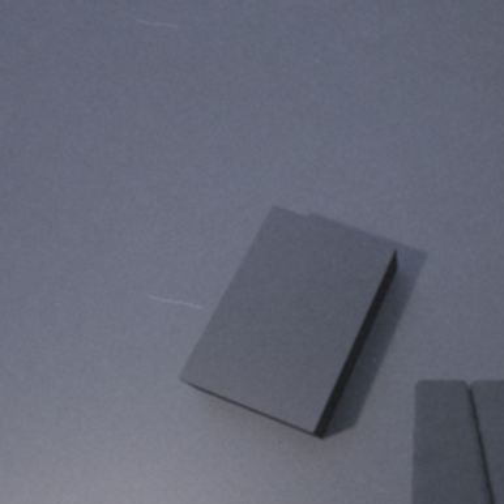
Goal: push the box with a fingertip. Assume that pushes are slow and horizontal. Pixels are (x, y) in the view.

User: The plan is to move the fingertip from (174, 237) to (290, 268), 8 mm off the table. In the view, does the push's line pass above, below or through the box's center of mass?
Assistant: Above it

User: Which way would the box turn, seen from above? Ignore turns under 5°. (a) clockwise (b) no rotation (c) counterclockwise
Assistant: a
